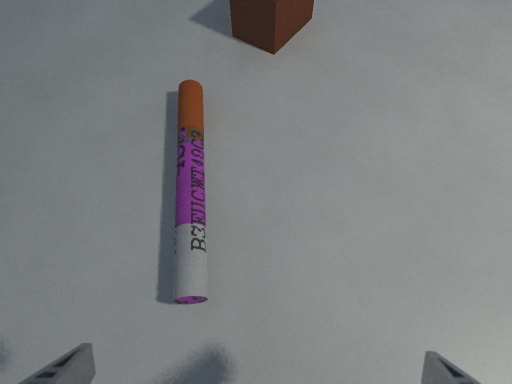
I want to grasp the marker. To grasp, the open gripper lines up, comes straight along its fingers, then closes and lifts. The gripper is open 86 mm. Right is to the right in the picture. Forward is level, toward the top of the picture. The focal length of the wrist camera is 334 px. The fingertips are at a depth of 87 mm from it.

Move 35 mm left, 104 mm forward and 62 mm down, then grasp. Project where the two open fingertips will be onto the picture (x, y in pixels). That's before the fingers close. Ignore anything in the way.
[123, 168] and [271, 169]

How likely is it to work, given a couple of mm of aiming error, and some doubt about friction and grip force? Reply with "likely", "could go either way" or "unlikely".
likely
